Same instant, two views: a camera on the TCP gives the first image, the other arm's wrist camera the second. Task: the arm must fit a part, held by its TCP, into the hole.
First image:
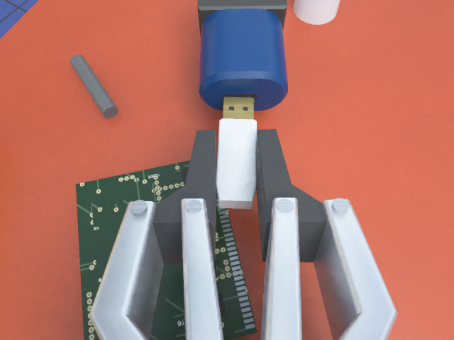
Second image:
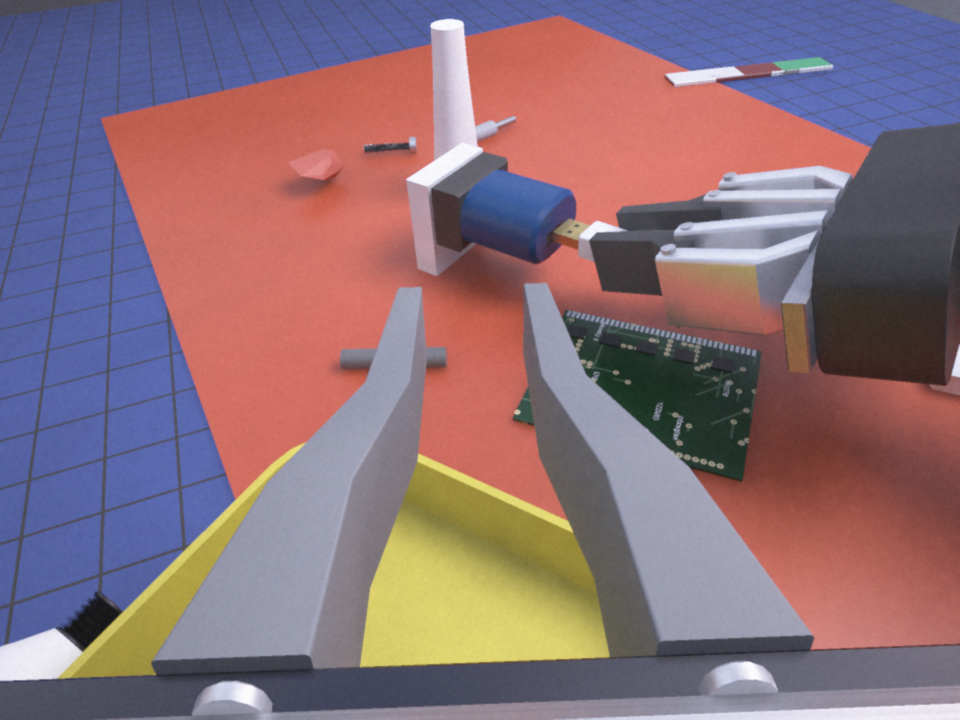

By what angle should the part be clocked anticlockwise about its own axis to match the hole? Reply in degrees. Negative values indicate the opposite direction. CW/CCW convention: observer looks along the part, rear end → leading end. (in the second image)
0.0

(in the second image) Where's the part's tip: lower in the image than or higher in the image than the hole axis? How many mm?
2.2 mm higher

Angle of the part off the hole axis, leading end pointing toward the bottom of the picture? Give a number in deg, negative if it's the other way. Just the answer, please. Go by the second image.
-0.9

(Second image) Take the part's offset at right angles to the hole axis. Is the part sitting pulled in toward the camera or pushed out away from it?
Pulled in toward the camera, 2.3 mm.

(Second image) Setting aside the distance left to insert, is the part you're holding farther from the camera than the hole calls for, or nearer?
Nearer
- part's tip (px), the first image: (238, 100)
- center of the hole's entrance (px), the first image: (239, 99)
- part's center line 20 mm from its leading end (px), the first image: (237, 143)
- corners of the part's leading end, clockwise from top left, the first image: (223, 96), (254, 97), (253, 103), (223, 103)
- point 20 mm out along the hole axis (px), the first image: (241, 141)
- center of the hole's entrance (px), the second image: (554, 233)
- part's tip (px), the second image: (560, 229)
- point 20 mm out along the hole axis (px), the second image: (599, 248)
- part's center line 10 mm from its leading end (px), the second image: (582, 237)
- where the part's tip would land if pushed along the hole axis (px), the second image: (554, 227)
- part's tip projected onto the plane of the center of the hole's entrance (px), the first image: (238, 94)

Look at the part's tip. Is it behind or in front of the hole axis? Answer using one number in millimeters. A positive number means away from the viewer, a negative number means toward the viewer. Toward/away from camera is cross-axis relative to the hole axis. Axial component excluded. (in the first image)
-3.2
